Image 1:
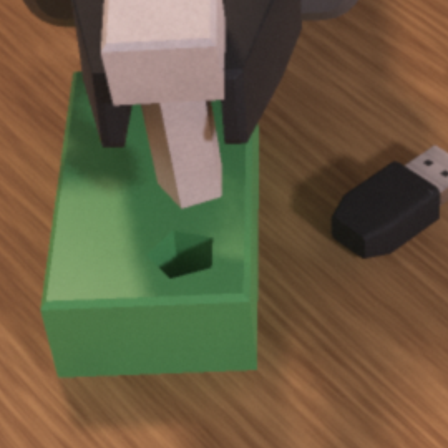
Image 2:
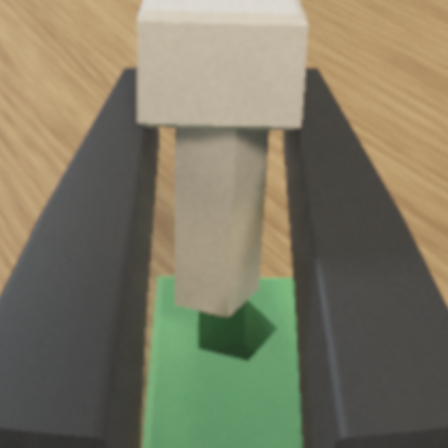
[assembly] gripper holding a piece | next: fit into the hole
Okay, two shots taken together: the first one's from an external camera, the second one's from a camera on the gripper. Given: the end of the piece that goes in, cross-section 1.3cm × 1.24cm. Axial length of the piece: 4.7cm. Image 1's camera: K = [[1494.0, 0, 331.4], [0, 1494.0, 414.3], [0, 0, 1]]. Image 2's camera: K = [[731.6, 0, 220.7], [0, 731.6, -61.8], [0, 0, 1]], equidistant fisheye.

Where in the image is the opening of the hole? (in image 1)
(182, 253)
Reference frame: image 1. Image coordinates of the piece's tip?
(192, 181)
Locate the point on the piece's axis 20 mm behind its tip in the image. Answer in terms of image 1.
(179, 111)
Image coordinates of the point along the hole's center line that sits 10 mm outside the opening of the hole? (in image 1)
(177, 217)
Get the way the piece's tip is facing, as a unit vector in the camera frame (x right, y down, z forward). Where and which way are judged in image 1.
[0.04, 0.51, 0.86]
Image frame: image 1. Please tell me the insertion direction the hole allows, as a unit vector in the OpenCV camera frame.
[0.03, 0.64, 0.77]
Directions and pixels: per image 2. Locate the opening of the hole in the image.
(233, 328)
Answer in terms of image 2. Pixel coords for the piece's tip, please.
(213, 288)
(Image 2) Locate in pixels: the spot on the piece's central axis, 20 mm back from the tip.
(216, 177)
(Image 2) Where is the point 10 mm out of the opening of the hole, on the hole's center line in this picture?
(235, 291)
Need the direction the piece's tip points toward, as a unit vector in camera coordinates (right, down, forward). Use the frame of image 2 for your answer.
[-0.03, 0.97, 0.22]
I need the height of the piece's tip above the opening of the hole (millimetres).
15.4
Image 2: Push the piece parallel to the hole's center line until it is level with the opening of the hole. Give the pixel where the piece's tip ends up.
(212, 347)
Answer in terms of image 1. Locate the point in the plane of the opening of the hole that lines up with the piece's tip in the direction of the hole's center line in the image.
(200, 239)
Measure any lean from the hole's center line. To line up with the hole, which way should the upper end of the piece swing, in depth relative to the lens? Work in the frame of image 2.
Toward the lens
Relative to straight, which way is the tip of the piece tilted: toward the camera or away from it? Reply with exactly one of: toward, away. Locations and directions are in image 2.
toward
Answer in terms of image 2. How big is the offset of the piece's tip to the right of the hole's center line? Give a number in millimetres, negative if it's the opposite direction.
-3.4
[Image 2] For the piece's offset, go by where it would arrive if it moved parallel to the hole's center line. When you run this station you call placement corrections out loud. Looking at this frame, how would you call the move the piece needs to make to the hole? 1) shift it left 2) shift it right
2
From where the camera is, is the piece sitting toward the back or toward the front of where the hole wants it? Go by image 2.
front
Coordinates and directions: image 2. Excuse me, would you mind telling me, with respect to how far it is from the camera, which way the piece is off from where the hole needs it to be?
Too near the camera
